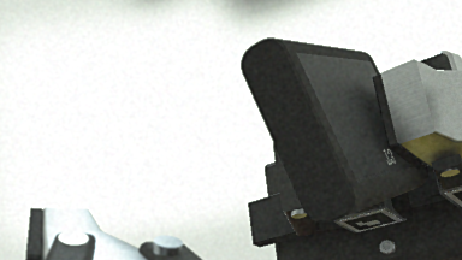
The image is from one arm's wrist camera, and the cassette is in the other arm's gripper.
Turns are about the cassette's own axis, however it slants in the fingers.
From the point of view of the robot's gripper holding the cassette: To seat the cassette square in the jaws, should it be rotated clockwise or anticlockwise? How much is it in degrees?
Anticlockwise, 5°
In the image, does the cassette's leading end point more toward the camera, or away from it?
Toward
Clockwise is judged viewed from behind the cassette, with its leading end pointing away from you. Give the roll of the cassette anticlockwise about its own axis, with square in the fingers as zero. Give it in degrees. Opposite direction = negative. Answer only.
-5
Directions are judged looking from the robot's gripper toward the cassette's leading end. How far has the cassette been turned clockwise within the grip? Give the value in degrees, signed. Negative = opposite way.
5
